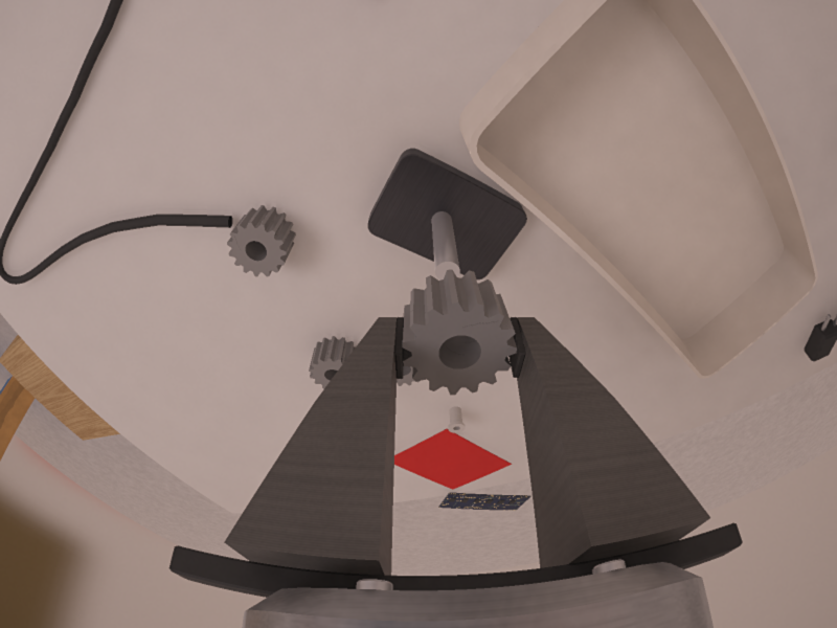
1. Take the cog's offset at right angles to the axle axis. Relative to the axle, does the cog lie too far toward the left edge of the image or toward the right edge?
It lies too far toward the right edge.

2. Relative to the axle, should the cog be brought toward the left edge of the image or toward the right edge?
It should be brought toward the left edge.

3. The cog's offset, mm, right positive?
0.7 mm

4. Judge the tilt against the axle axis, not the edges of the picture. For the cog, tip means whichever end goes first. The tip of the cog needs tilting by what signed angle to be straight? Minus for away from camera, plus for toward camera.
+8°

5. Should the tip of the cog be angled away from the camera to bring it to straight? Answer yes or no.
no

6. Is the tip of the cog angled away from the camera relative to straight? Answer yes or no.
yes

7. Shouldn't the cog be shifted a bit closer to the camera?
No

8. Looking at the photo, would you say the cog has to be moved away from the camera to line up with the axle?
Yes

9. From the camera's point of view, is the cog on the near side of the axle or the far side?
The near side.
